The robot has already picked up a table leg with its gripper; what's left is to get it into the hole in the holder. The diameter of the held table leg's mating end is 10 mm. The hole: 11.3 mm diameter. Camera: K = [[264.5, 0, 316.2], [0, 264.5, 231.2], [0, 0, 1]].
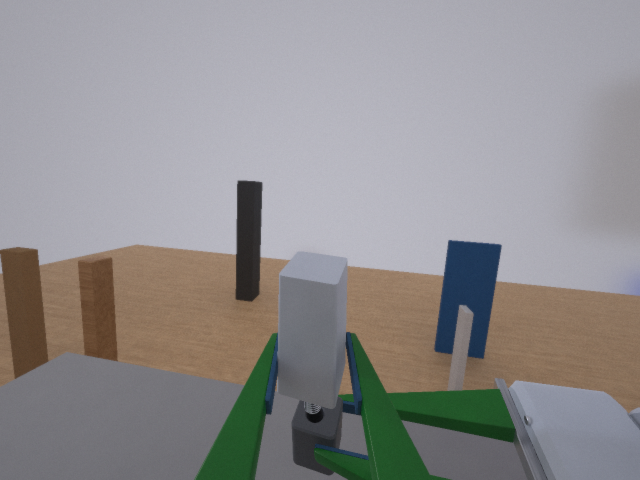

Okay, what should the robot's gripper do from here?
Move the table leg 2 mm to the right and 11 mm further from the camera. Then push it straight in.
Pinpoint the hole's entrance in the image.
(315, 412)
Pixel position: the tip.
(312, 406)
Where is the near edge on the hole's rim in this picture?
(315, 422)
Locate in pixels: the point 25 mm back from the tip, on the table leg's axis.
(313, 373)
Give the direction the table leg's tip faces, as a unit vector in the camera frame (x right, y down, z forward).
[-0.02, 0.94, 0.35]
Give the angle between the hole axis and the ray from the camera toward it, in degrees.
35.6
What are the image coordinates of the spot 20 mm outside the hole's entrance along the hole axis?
(315, 389)
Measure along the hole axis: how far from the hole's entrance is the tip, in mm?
21 mm
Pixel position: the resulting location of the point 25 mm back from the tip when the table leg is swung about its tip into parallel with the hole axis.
(312, 373)
